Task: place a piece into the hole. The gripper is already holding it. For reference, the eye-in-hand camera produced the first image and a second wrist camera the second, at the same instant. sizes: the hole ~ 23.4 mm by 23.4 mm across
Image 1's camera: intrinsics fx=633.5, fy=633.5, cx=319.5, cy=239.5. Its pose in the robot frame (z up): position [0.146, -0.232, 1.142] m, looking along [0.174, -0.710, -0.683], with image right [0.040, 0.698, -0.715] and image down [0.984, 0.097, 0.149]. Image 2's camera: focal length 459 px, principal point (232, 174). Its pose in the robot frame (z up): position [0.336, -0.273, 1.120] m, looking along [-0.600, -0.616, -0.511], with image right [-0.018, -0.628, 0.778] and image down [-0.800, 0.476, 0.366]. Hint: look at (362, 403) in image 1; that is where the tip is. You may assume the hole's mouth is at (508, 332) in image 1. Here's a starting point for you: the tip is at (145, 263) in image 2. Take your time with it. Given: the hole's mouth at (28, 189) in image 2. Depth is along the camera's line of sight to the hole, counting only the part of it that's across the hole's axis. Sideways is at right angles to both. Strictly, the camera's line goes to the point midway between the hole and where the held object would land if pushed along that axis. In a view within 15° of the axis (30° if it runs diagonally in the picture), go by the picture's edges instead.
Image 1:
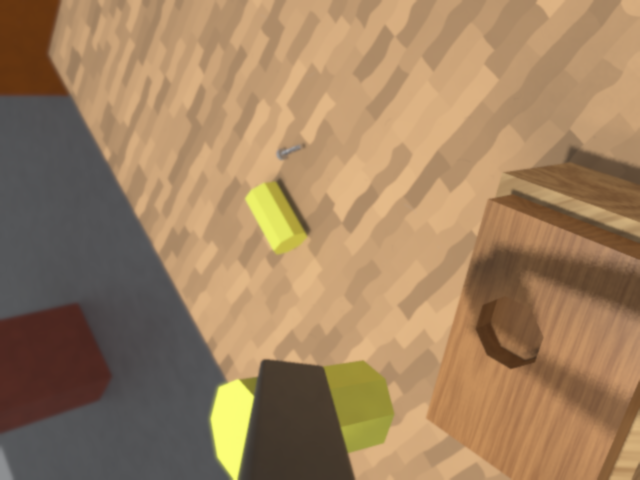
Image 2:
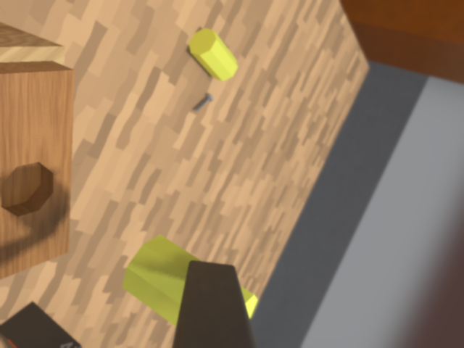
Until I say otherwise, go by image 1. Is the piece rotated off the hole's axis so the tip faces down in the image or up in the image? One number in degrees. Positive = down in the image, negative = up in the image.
+9.8
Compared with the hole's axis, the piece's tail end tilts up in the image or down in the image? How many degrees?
9.8° up
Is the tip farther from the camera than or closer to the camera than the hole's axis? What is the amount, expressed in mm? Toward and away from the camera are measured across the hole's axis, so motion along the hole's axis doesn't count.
2.0 mm farther
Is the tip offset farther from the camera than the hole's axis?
yes
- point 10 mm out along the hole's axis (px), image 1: (492, 340)
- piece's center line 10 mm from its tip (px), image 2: (168, 278)
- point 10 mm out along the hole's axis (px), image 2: (41, 198)
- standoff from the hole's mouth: 71.1 mm
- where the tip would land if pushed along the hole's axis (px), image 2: (31, 185)
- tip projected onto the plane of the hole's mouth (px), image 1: (503, 335)
